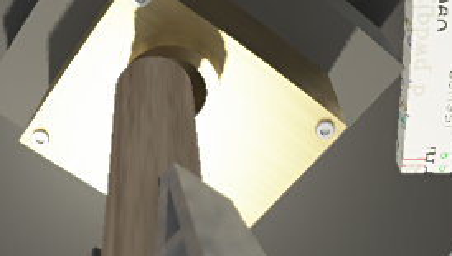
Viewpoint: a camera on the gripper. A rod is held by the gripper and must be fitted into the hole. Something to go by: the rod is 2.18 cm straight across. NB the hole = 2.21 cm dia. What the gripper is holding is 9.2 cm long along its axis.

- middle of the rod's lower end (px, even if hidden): (153, 88)
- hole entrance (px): (170, 92)
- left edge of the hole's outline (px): (133, 85)
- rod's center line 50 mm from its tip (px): (155, 192)
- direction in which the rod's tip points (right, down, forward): [0.00, -0.67, 0.74]
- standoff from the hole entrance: 0.77 cm
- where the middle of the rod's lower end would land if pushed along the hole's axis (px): (155, 78)

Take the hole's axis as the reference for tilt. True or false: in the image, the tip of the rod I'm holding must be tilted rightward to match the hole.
True

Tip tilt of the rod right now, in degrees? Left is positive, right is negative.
+6°

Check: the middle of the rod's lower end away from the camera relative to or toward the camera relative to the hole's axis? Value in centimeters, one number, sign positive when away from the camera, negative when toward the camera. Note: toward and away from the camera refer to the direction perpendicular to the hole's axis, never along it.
-0.36

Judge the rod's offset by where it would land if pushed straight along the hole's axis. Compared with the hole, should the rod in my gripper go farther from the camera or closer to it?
It should go farther from the camera.

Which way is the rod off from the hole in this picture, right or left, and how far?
Left, 5.0 mm

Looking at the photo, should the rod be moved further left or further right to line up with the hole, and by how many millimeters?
Further right, 5.0 mm

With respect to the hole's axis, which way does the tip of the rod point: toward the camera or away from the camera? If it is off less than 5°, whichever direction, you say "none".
none
